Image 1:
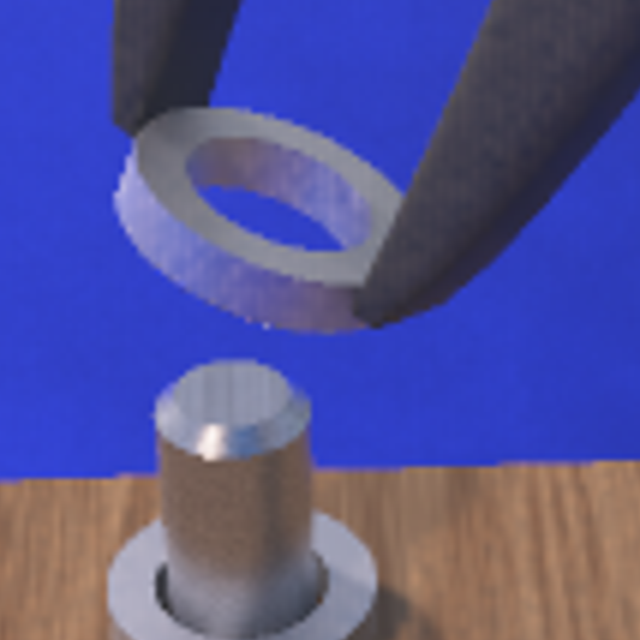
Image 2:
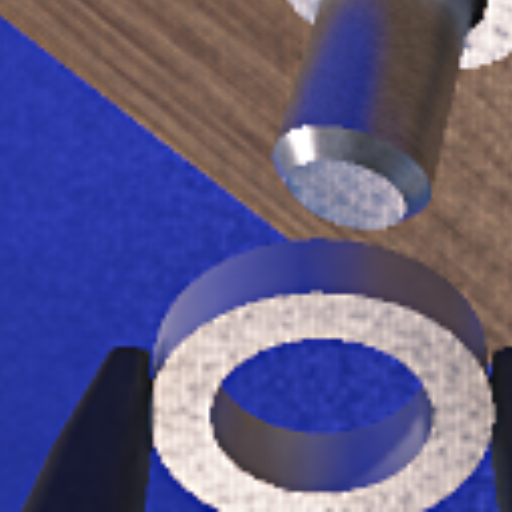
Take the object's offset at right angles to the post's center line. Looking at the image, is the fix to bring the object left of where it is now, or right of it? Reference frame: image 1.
The fix is to bring it left.

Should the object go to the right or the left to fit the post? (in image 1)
It should go to the left.

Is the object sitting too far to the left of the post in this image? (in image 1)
No

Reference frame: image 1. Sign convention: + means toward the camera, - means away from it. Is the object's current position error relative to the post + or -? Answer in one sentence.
The error is -.

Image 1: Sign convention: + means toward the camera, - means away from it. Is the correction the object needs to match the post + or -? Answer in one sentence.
The correction is +.

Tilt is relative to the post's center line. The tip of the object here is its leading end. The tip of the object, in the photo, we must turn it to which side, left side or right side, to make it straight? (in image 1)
right

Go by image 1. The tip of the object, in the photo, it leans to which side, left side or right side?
left
